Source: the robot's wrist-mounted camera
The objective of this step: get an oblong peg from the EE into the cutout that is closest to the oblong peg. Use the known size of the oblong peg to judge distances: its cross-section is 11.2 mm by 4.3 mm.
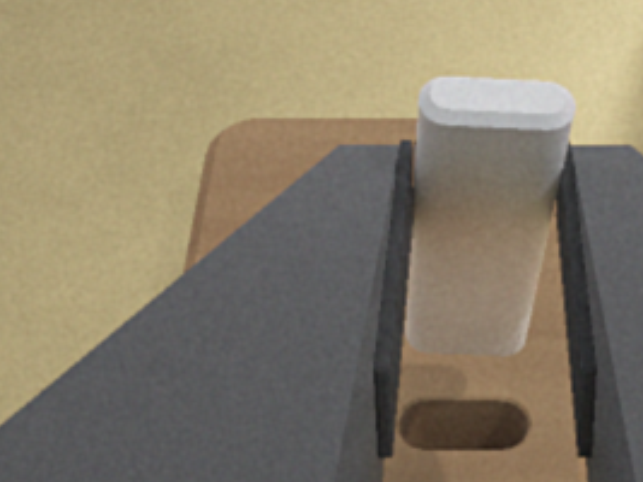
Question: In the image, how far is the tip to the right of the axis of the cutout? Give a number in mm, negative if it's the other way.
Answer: 0.3
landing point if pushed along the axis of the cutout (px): (466, 398)

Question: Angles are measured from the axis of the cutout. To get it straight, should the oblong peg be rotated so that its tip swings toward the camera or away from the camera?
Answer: Toward the camera

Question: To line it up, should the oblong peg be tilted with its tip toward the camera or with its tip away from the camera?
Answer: Tilt it 10° with its tip toward the camera.
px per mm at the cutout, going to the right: 10.2
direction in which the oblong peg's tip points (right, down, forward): [-0.07, 0.52, 0.85]
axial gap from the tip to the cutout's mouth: 9.8 mm
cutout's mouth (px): (463, 423)

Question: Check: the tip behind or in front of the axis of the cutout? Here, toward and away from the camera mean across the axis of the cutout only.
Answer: behind

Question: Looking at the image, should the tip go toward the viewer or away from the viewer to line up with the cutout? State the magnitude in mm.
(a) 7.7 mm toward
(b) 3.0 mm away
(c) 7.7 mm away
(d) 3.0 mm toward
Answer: d
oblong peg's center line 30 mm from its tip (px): (490, 156)
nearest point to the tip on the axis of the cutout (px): (462, 363)
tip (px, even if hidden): (465, 338)
